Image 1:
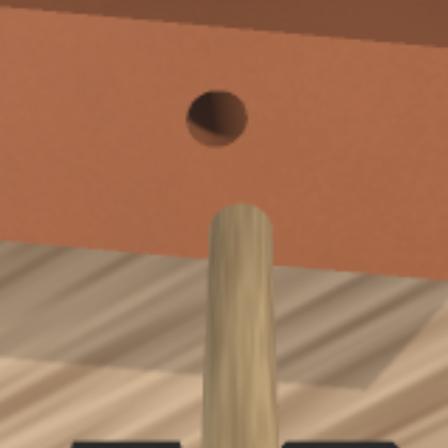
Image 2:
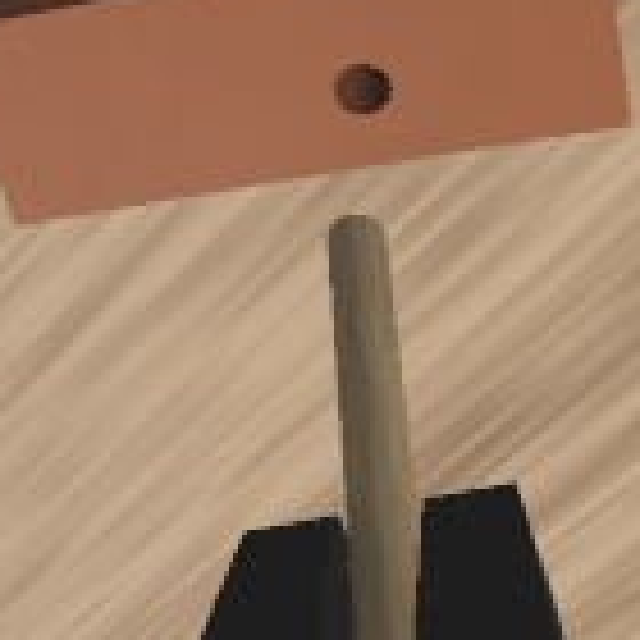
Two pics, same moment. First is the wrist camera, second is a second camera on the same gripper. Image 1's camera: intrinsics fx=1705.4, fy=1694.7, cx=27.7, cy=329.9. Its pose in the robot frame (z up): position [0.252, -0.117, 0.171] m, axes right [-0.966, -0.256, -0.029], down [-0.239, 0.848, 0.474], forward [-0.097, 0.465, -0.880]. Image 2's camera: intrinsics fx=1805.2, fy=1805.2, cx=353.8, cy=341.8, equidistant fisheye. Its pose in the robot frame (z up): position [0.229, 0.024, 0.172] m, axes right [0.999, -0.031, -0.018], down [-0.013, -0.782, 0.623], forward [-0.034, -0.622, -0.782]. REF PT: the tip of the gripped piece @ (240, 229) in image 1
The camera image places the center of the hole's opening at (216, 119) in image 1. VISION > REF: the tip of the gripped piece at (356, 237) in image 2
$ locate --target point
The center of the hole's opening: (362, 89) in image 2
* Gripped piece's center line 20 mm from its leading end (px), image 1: (240, 356)
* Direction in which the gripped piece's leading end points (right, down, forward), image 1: [0.11, -0.50, 0.86]
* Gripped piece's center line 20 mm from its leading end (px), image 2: (369, 377)
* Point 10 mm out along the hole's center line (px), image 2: (361, 144)
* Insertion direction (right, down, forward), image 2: [0.02, -0.62, 0.78]
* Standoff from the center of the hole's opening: 24.6 mm
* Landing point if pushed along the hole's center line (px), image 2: (360, 90)
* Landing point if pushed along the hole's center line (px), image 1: (219, 118)
